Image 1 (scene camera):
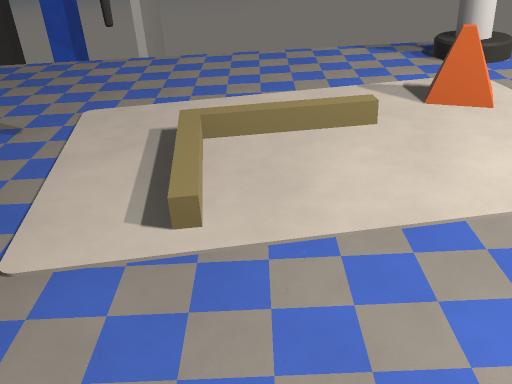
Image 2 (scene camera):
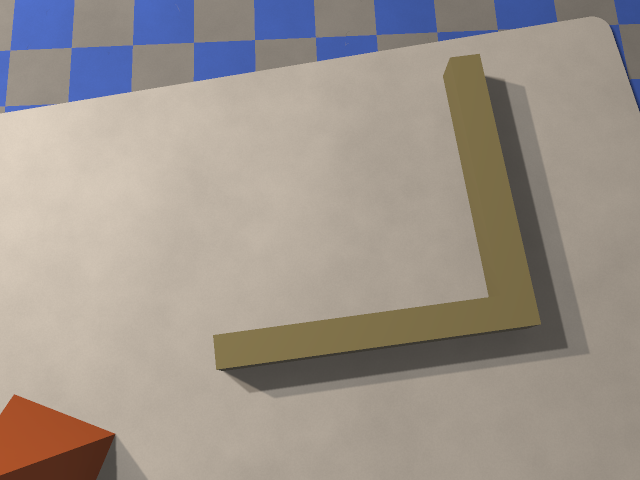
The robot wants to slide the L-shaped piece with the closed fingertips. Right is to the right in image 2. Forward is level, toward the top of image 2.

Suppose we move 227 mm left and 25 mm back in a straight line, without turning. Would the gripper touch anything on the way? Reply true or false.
false
